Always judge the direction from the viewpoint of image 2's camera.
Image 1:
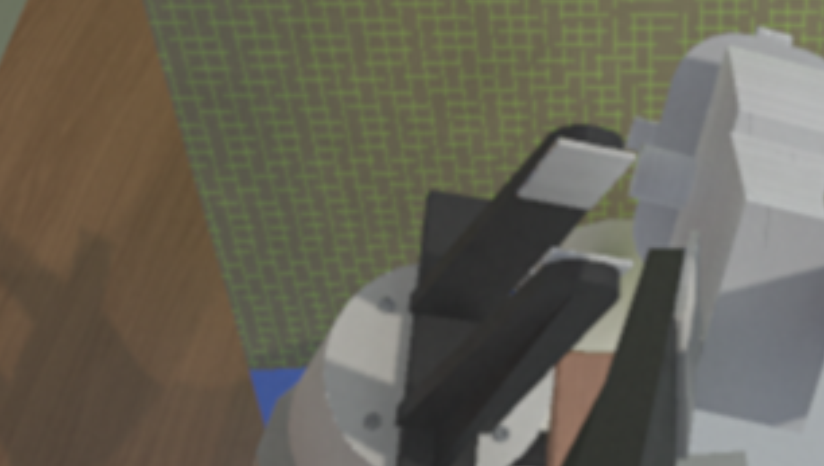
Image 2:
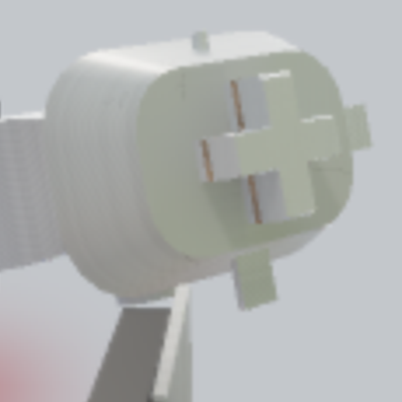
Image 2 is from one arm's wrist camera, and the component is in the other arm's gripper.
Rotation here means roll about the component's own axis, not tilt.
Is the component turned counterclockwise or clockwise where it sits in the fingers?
Counterclockwise
